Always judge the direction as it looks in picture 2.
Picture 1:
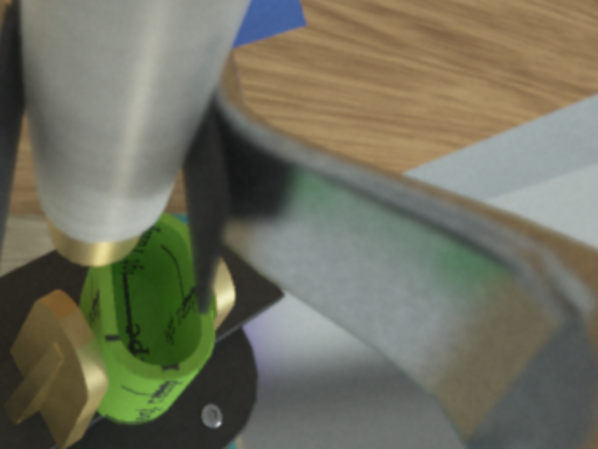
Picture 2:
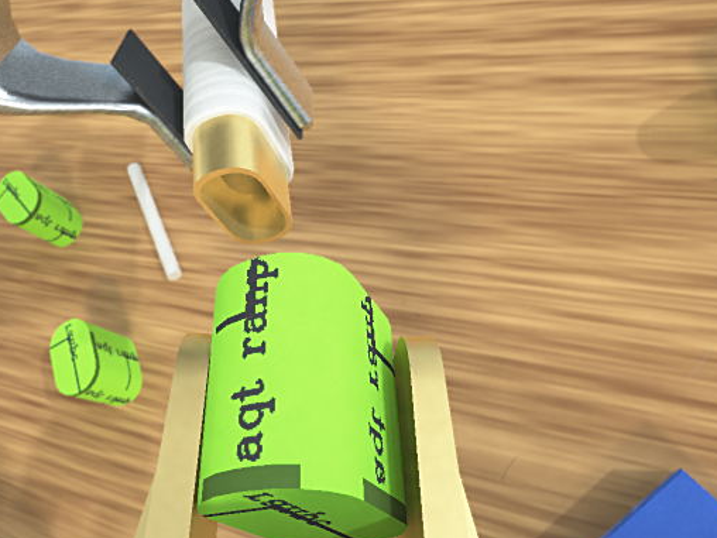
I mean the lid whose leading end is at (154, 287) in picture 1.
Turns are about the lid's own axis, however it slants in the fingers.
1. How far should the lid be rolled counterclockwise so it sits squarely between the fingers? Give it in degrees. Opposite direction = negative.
-27
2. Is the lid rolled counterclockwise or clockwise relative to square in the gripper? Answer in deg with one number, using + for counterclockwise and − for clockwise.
27
